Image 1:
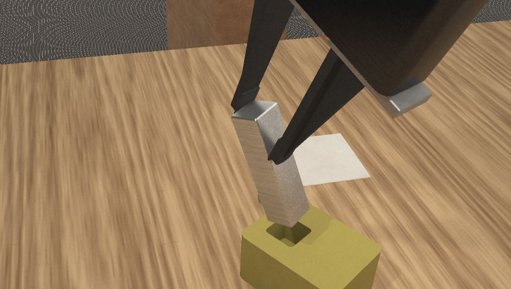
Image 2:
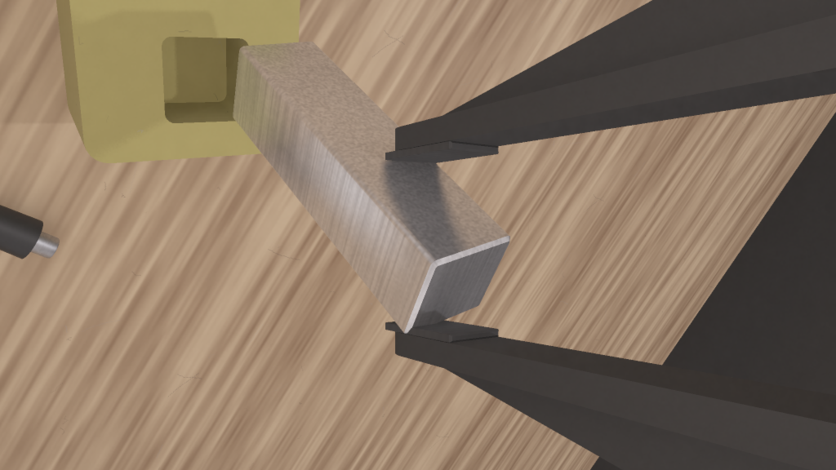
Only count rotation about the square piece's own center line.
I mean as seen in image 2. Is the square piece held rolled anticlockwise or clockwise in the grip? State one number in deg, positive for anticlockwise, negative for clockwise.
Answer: 18
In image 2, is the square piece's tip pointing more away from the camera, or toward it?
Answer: Away
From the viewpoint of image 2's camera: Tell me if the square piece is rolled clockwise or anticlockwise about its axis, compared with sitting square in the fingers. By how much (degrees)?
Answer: 18° anticlockwise
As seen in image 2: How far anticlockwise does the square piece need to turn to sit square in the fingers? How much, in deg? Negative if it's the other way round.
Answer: -18
